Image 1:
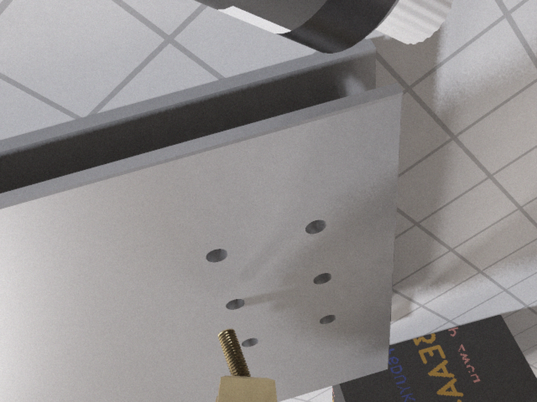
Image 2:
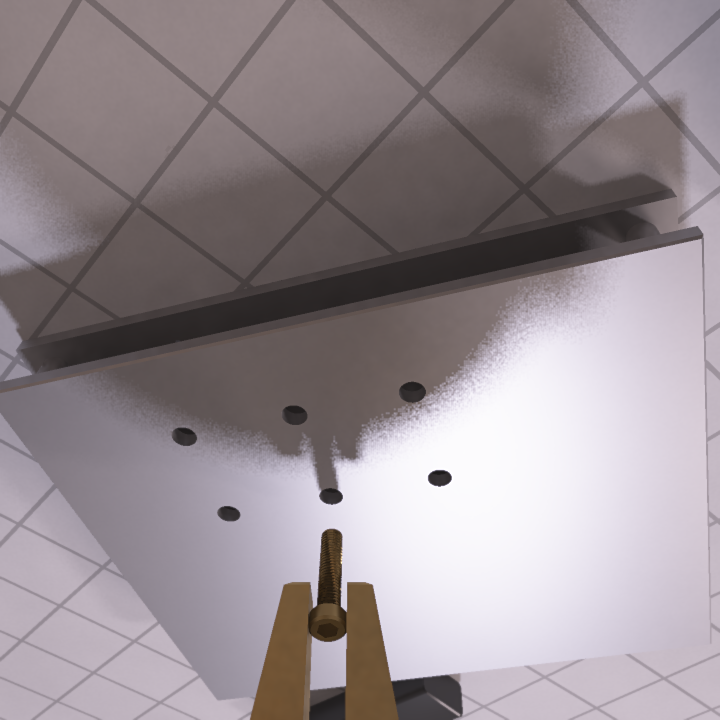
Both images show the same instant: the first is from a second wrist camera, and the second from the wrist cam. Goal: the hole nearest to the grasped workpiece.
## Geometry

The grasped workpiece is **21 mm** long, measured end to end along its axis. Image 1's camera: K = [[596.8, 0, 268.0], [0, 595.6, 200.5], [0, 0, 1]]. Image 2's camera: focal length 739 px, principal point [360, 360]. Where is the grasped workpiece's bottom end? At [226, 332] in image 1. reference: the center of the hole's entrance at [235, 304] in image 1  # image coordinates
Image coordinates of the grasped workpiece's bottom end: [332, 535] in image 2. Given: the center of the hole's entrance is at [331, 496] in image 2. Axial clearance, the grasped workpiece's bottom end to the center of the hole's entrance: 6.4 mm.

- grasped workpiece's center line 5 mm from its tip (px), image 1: [233, 353]
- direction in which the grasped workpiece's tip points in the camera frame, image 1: [-0.35, -0.76, 0.55]
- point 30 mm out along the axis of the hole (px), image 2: [316, 643]
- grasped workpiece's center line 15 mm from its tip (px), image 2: [329, 601]
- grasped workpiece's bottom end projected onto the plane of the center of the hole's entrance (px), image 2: [334, 509]
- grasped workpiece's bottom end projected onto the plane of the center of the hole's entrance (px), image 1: [220, 307]
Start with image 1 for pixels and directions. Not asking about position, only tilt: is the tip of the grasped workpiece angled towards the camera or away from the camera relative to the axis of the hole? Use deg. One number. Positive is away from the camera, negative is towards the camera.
-4
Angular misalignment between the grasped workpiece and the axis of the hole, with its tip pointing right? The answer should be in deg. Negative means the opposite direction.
-6
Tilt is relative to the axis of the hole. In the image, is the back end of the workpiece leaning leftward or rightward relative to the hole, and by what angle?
Rightward, 6°
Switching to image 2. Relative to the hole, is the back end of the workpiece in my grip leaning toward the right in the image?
Yes
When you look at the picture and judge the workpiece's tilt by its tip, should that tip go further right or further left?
The tip should go further right.
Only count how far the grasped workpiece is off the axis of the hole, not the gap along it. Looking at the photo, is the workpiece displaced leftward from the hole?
No
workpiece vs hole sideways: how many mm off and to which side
0.9 mm, right
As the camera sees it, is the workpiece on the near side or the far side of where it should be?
the far side
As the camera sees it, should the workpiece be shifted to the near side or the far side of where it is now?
the near side
